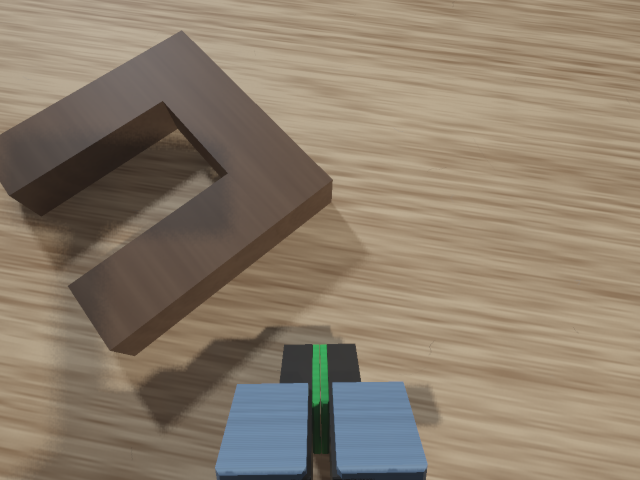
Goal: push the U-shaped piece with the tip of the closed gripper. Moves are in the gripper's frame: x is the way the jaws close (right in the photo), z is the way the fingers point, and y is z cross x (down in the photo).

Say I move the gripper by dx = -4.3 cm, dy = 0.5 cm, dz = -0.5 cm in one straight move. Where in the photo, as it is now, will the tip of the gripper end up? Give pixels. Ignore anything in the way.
(186, 391)

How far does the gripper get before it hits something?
All the way
